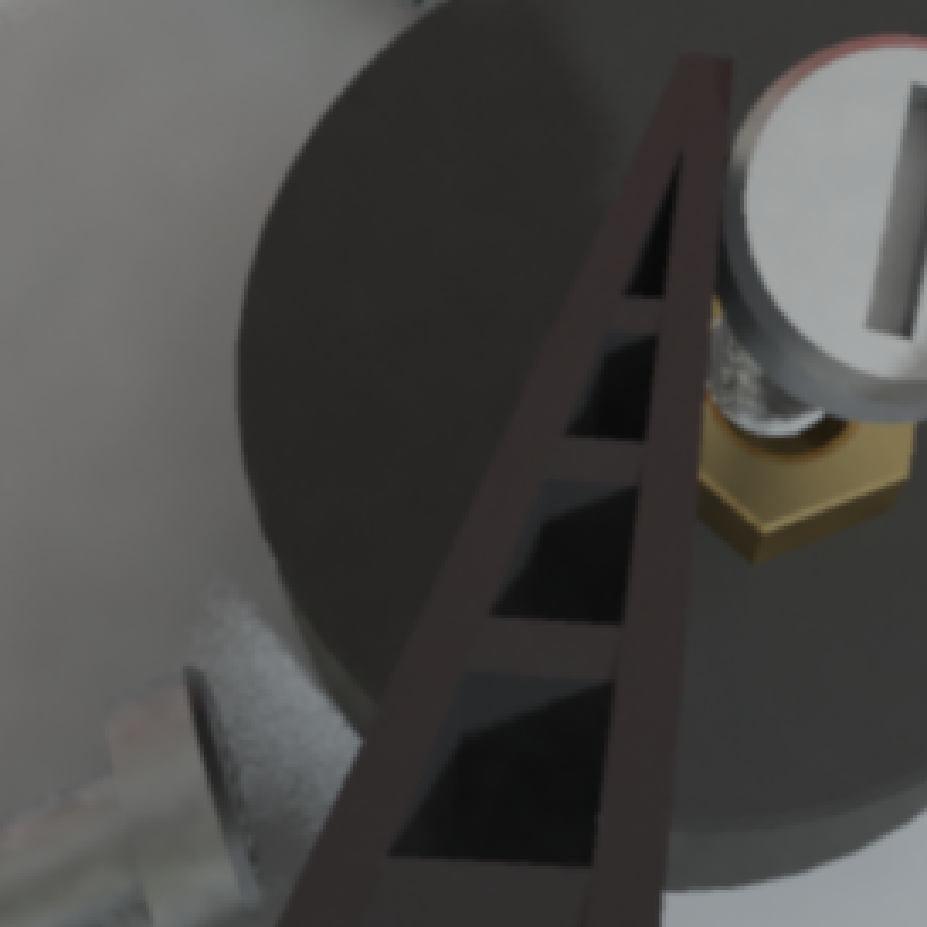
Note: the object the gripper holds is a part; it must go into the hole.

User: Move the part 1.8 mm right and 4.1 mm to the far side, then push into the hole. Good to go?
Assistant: Not yet. Swing the part's rear end 6.7° left and 9.1° to the far side, pivoting on its tip. Then make that move, and slide it straight in.
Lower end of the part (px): [771, 363]
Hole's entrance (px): [789, 376]
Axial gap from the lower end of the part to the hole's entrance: 12.2 mm
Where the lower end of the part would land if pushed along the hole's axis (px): [757, 414]
